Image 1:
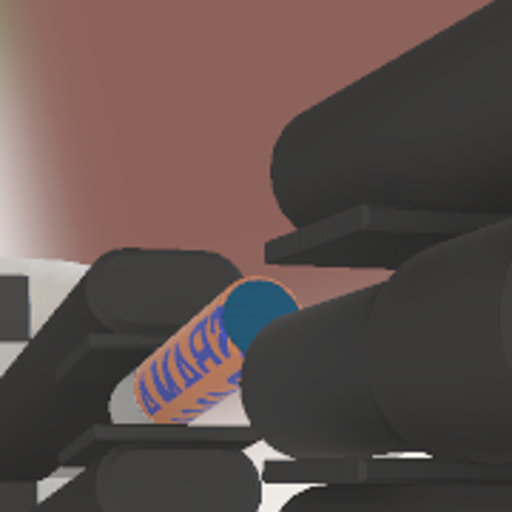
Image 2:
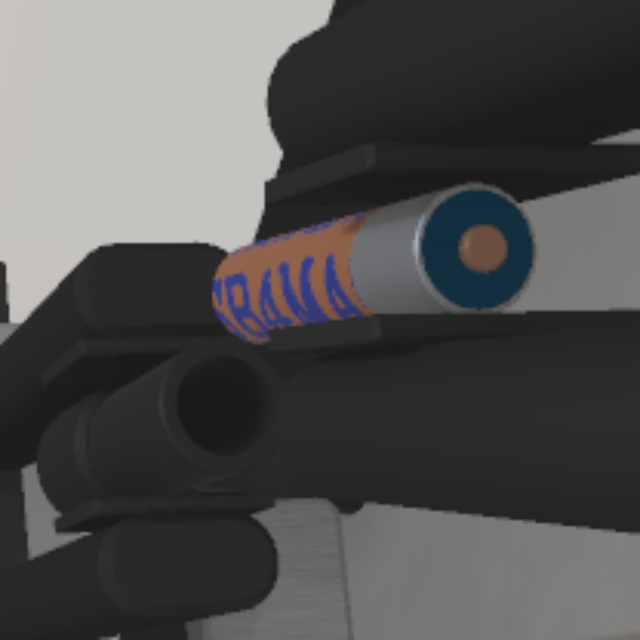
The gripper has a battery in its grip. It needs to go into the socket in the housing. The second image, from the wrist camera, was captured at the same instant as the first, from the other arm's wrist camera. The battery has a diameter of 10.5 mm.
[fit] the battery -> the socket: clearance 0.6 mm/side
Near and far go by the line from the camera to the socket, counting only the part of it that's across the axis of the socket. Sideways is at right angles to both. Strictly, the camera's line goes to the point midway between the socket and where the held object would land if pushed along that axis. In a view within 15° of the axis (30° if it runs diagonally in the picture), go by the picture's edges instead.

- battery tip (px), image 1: (262, 318)
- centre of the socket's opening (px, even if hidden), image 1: (309, 385)
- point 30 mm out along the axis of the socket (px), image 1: (204, 407)
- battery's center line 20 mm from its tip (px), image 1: (201, 365)
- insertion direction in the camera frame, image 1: [0.18, -0.02, -0.98]
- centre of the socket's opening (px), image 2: (225, 405)
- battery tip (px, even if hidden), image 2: (258, 293)
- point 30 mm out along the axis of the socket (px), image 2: (339, 350)
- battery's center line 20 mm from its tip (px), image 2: (342, 276)
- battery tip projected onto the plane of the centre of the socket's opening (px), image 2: (204, 327)
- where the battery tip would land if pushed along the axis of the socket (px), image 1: (323, 297)

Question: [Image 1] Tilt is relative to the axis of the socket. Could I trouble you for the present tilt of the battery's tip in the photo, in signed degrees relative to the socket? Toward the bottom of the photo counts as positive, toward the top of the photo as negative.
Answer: -9.4°

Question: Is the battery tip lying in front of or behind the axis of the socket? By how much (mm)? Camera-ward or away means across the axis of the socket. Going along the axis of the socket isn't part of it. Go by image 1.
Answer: 4.1 mm behind
